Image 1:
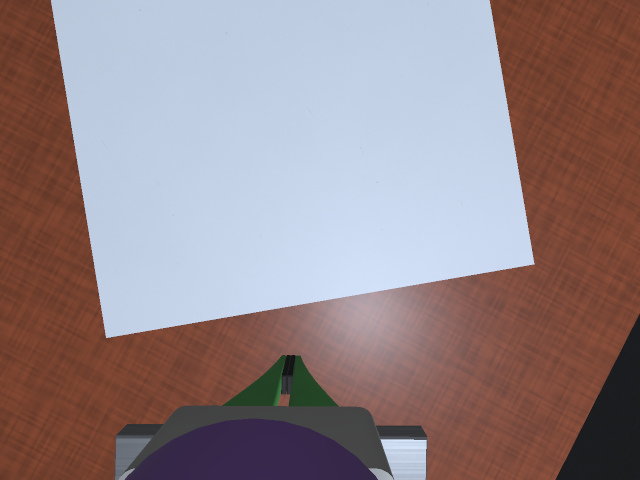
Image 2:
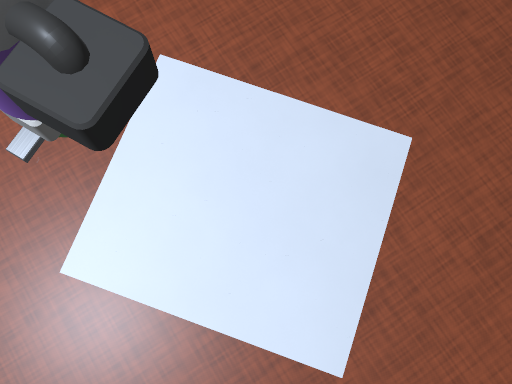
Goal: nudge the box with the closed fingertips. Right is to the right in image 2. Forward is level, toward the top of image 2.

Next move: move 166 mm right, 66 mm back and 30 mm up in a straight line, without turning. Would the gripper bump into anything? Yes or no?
Yes
